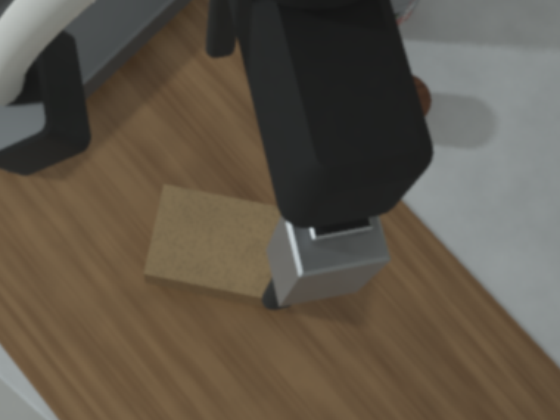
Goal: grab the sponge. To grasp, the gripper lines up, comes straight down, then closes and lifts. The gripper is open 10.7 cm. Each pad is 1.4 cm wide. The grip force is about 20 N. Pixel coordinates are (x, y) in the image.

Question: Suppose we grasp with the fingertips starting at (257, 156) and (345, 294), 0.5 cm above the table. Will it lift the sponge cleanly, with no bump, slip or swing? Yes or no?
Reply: No
